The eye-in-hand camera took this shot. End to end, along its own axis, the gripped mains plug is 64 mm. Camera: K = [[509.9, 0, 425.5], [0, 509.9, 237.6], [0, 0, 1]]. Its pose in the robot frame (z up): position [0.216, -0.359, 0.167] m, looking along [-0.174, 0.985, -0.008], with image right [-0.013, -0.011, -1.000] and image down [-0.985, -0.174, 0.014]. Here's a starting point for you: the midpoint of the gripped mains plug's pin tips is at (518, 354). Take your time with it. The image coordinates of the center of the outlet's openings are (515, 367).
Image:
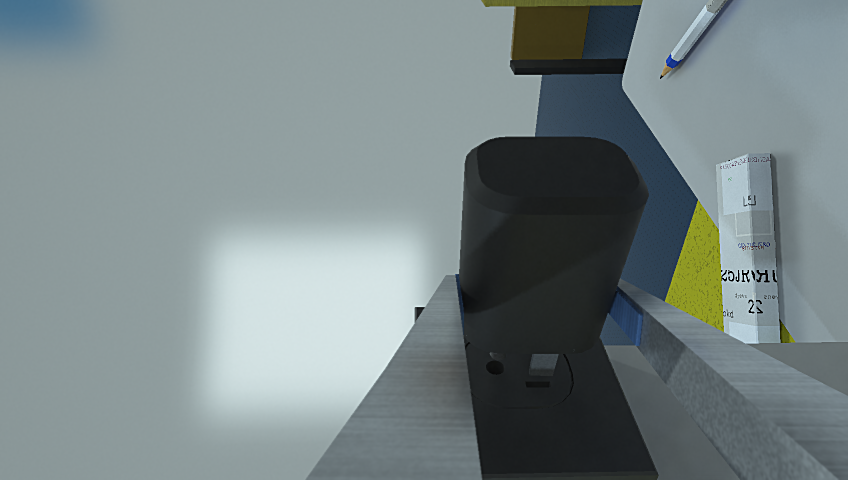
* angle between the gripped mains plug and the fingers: 63 degrees
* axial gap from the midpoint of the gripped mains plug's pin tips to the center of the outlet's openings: 3.6 mm
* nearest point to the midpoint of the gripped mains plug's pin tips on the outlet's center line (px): (517, 358)
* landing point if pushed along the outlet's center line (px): (517, 363)
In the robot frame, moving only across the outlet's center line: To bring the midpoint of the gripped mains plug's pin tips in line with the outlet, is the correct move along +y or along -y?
-y
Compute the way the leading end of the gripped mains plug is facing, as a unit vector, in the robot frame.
[-0.86, 0.52, 0.00]
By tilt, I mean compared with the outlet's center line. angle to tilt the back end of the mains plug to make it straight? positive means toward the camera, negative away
-8°
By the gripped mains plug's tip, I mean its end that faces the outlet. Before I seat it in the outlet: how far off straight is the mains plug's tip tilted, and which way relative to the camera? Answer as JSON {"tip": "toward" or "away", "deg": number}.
{"tip": "away", "deg": 8}
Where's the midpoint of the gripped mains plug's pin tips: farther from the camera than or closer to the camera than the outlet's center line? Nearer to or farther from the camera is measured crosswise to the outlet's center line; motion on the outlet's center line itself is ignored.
farther
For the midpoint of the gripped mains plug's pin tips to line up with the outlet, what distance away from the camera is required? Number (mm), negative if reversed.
-1.5
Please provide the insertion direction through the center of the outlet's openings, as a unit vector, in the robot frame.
[-0.92, 0.39, 0.00]
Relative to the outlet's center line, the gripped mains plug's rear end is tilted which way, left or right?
right
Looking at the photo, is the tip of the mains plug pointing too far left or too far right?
It's pointing too far left.
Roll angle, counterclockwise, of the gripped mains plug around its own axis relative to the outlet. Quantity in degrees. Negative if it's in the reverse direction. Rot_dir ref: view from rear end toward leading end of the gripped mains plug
-2
